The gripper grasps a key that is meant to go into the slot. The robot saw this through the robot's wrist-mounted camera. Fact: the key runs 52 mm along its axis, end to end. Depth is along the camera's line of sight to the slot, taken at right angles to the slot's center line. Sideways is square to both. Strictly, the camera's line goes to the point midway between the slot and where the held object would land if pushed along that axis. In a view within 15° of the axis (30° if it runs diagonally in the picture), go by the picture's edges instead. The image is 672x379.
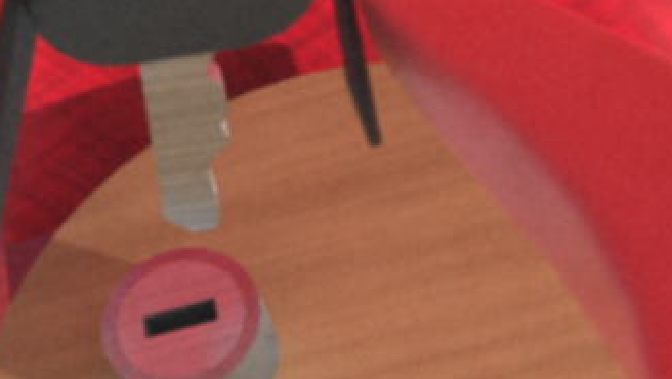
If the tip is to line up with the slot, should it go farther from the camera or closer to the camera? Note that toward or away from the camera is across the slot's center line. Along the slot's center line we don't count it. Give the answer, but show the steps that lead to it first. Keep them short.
Tip at (203, 219), slot at (180, 318)
Gap along the axis ≈ 11.7 mm
Pushed straight in, it lands at (229, 279)
Its miss has a component of 14.0 px farther from the camera
Scale that way ≈ 8.17 px/mm
Offset = 14.0 / 8.17 = 1.7 mm
=> closer

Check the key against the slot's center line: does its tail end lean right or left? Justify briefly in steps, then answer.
Tip at (203, 219)
30 mm back along its center line: (178, 25)
If it were straight, that would be at (121, 34)
The difference has a component of 56.1 px right
At about 11.7 px/mm, that's 56.1 / 11.7 = 4.8 mm
Its tail end leans asin(4.8 / 30) = 9° that way, so its tip points left
=> right
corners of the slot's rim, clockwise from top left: (142, 317), (214, 297), (218, 319), (145, 339)
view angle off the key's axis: 34 deg
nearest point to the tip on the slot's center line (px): (151, 260)
